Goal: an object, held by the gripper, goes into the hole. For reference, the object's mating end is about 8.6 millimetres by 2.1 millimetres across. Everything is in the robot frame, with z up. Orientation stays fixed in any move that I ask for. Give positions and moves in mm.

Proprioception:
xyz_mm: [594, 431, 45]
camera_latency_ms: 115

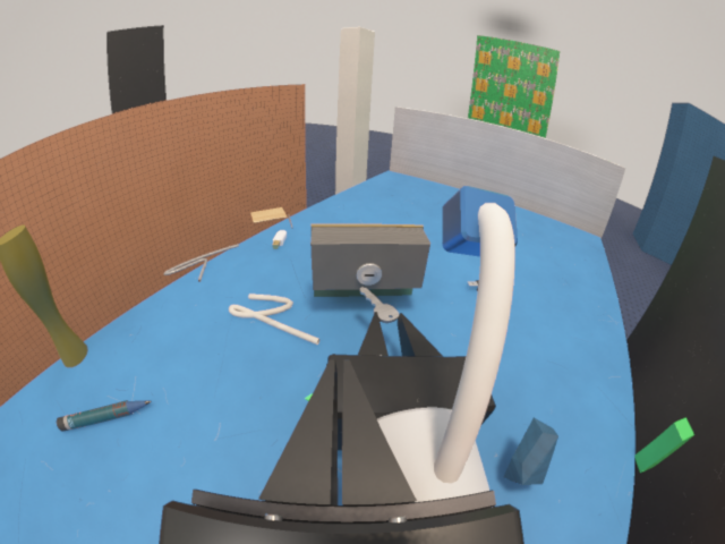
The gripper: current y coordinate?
431
